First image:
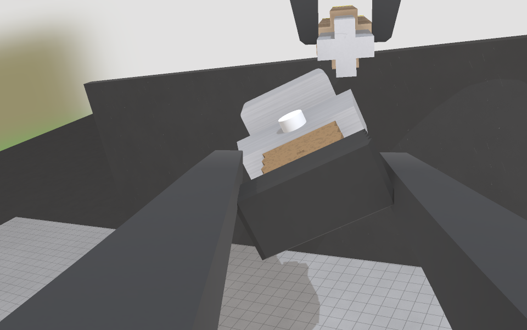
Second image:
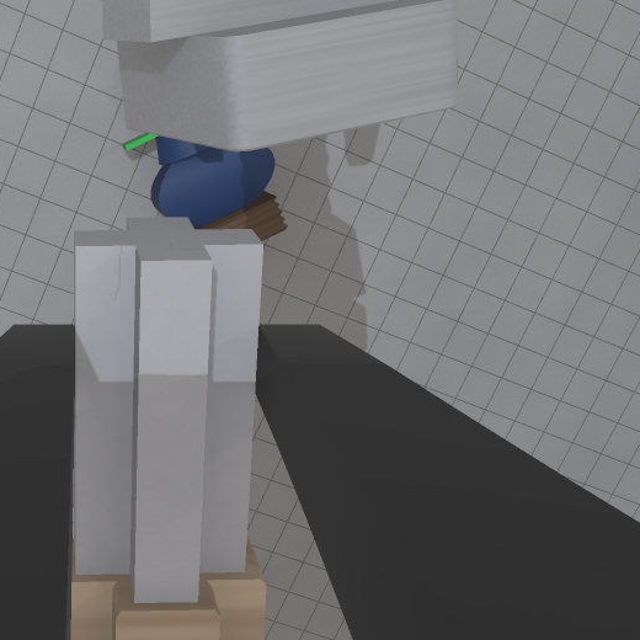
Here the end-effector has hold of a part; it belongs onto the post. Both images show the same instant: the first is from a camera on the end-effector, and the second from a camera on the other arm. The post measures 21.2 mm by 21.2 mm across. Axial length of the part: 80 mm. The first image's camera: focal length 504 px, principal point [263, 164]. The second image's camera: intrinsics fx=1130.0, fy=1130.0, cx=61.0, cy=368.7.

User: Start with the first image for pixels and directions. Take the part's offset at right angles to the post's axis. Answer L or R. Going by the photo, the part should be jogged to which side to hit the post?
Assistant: R

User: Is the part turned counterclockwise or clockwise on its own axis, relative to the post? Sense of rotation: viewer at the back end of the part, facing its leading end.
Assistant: Counterclockwise

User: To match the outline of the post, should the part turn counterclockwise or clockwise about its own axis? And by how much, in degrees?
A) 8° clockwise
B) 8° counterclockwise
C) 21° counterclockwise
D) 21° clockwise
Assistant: D

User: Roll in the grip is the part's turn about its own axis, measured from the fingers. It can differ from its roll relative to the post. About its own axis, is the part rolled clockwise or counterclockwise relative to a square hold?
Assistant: Counterclockwise

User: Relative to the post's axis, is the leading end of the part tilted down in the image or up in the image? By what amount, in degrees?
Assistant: 1° down

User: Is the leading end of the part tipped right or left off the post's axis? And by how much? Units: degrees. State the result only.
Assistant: 7° left

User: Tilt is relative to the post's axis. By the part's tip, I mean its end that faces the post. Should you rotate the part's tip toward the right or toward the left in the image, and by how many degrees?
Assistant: Toward the right, 7°

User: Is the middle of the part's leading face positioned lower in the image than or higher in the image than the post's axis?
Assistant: Lower

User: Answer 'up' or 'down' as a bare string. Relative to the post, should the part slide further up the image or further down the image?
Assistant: up

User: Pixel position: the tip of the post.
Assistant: [345, 48]

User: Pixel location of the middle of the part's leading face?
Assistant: [299, 125]

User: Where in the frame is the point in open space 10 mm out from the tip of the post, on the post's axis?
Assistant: [345, 51]

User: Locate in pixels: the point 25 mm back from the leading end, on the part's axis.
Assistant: [302, 142]

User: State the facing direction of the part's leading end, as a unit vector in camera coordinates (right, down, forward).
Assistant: [0.02, -0.30, 0.95]

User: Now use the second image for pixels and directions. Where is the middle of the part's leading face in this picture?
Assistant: [282, 117]

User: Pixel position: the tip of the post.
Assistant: [166, 237]

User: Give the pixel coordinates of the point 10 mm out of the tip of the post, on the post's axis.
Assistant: [168, 150]

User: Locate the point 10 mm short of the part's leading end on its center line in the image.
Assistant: [277, 41]

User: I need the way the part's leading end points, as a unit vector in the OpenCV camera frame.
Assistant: [0.13, 0.93, 0.35]

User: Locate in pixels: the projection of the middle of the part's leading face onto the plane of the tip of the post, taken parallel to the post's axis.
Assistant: [277, 191]

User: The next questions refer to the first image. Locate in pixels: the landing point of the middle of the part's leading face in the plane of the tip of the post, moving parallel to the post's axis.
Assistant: [301, 119]

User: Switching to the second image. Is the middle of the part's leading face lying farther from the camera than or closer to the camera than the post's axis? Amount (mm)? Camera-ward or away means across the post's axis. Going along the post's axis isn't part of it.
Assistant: 28.8 mm farther

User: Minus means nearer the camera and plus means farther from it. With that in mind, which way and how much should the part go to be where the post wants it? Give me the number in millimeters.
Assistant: -28.8 mm

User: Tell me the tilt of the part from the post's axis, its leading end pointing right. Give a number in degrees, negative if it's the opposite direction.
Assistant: 7

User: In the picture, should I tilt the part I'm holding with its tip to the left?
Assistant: Yes
